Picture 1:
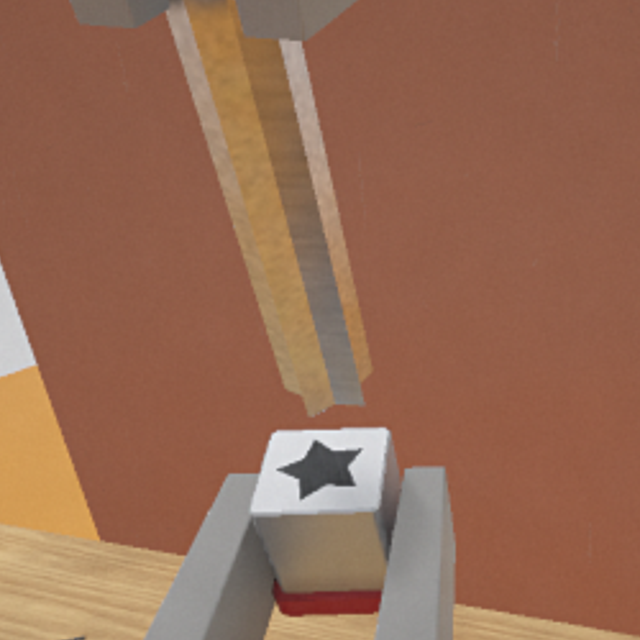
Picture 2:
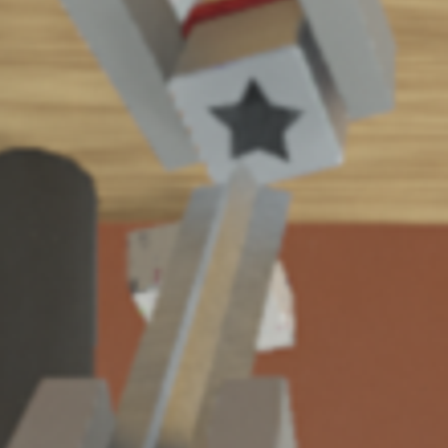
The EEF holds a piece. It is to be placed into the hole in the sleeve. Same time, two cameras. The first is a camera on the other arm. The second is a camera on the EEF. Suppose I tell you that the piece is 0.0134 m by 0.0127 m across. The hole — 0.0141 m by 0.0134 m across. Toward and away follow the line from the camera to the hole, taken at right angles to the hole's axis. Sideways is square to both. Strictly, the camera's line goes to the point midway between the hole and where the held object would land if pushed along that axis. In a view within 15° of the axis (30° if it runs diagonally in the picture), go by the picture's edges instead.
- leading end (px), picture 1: (332, 393)
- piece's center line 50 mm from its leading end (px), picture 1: (237, 36)
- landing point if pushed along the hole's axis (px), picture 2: (254, 166)
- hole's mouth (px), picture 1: (322, 468)
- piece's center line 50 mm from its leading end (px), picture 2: (182, 424)
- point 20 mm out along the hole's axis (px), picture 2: (236, 193)
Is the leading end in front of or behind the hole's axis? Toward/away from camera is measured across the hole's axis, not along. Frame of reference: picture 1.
behind
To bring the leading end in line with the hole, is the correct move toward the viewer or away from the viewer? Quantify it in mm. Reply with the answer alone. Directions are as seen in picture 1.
toward, 4.8 mm
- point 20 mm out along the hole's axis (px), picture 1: (290, 364)
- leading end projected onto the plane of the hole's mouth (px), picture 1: (345, 441)
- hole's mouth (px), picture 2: (256, 124)
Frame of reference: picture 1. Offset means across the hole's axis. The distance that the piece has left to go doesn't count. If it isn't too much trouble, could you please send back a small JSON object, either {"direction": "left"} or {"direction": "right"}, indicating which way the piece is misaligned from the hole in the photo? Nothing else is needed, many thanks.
{"direction": "right"}
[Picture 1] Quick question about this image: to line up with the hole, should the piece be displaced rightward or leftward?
It should be displaced leftward.
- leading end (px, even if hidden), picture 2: (244, 200)
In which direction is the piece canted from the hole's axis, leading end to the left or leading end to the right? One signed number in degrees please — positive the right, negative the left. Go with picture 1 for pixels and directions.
0
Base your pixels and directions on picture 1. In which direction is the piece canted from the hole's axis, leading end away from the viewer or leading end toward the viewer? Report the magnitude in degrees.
0°
